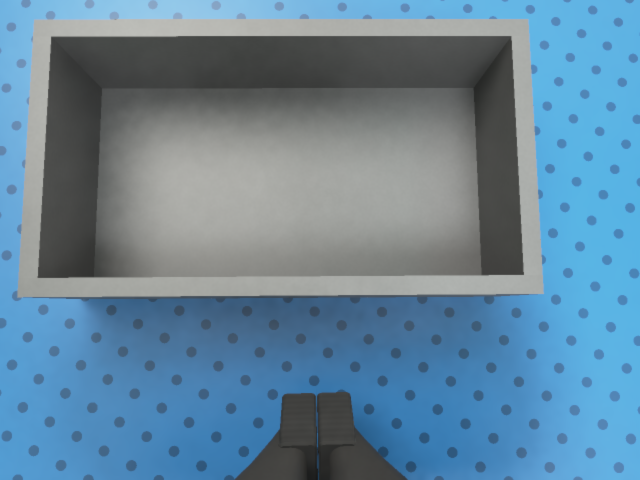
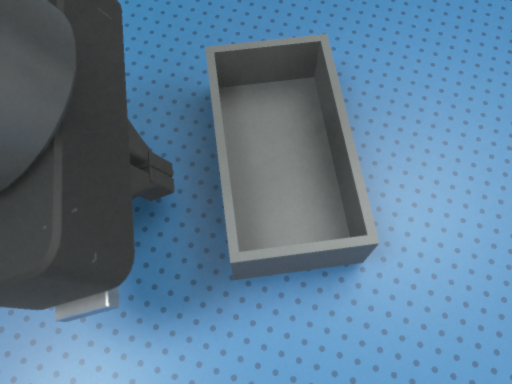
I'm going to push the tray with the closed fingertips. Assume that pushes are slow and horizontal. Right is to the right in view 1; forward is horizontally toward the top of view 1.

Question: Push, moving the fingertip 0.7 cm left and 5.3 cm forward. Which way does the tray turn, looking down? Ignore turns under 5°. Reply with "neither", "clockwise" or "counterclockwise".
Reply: neither
